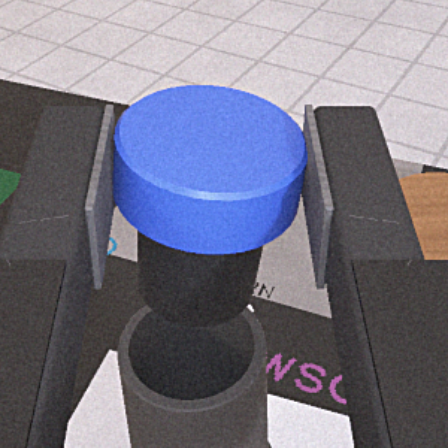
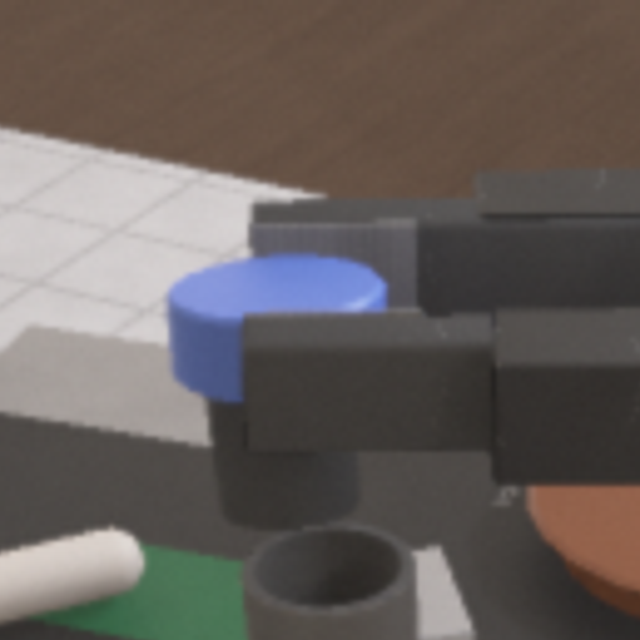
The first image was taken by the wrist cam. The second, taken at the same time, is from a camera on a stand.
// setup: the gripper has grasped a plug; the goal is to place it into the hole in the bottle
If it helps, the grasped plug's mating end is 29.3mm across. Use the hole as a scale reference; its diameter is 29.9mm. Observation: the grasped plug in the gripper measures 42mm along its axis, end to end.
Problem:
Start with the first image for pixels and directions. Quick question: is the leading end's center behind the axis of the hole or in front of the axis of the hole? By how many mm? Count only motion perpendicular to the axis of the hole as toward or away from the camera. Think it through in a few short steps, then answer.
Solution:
The first image: leading end at (195, 280), hole at (191, 344)
The second image: leading end at (288, 504), hole at (328, 567)
Let g be the gap along the axis, d the offset away from the first image's camera, and s the offset to the right in the first image
s ≈ 2.1 mm
In the first image it looks 13.9 mm out along the axis: 0.65 g + 0.76 d - 0.01 s = 13.9
In the second image it looks 12.4 mm out along the axis: 0.86 g - 0.02 d + 0.51 s = 12.4
Solving: g = 13.3 mm, d = 6.9 mm
Final answer: 6.9 mm behind

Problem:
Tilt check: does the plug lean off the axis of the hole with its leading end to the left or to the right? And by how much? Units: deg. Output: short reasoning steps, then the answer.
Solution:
Leading end at (195, 280)
30 mm back along its center line: (207, 179)
If it were straight, that would be at (187, 178)
The difference has a component of 19.4 px to the right
At about 4.59 px/mm, that's 19.4 / 4.59 = 4.2 mm
Its rear end leans asin(4.2 / 30) = 8° that way, so its leading end points to the left
Final answer: 8° left

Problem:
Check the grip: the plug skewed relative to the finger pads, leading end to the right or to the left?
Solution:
left

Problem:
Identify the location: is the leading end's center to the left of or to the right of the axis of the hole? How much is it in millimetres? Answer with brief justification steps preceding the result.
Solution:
Leading end at (195, 280), hole at (191, 344)
Gap along the axis ≈ 13.4 mm
Pushed straight in, it lands at (198, 320)
Its miss has a component of 8.9 px to the right
Scale that way ≈ 4.16 px/mm
Offset = 8.9 / 4.16 = 2.1 mm
Final answer: 2.1 mm right

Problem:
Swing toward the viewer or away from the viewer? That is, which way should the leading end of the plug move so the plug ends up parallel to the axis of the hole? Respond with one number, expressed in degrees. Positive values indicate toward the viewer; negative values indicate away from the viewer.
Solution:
1

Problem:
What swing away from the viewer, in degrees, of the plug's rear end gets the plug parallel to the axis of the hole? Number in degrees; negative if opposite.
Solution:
1
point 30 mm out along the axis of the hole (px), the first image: (183, 248)
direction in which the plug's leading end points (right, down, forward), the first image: [-0.09, 0.88, 0.47]
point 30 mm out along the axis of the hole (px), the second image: (319, 428)
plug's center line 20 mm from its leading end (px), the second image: (281, 403)
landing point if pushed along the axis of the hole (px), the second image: (293, 564)

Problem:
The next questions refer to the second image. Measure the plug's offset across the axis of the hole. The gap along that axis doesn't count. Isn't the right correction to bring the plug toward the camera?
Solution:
Yes

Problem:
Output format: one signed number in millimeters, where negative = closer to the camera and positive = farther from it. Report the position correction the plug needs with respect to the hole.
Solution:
-1.9
